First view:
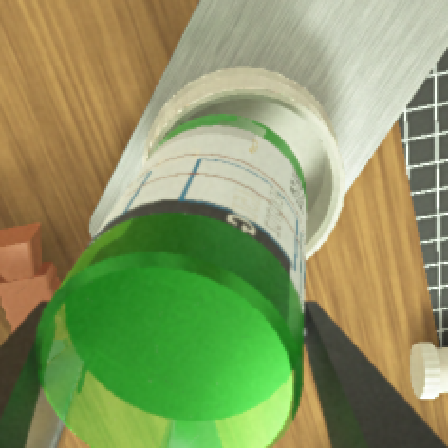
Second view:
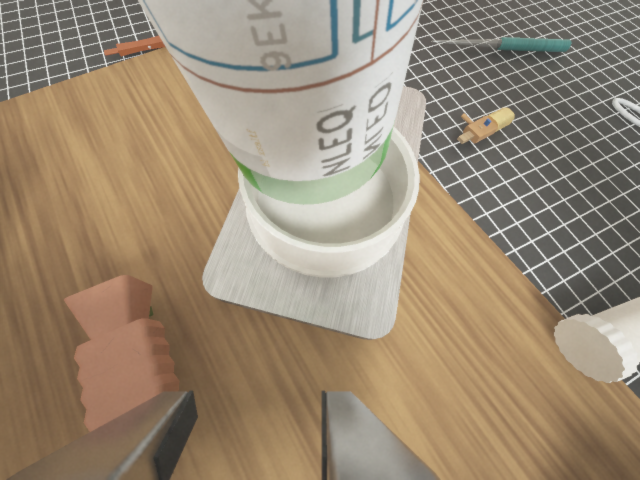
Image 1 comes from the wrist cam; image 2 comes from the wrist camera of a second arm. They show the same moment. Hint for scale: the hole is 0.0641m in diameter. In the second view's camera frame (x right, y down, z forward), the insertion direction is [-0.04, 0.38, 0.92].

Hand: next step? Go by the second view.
Tilt the gripped part's tail end 6 deg to the right and 3 deg away from the viewer, pivoting on its leading end. Shift the gripped part 7.6 mm to the right. Then guide it straight in.
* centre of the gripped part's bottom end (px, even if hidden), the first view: (223, 194)
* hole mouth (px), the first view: (242, 192)
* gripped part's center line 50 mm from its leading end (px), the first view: (202, 259)
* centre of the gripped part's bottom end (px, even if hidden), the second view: (311, 138)
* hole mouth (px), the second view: (329, 167)
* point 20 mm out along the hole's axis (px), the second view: (333, 129)
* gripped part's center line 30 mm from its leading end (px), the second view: (298, 58)
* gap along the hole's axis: 13.3 mm
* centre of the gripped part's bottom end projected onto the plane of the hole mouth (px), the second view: (310, 162)
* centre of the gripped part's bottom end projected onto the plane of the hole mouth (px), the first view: (223, 182)
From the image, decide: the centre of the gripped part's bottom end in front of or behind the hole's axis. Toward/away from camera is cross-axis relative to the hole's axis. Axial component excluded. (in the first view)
in front
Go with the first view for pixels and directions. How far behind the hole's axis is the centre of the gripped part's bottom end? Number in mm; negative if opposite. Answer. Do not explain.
-4.4
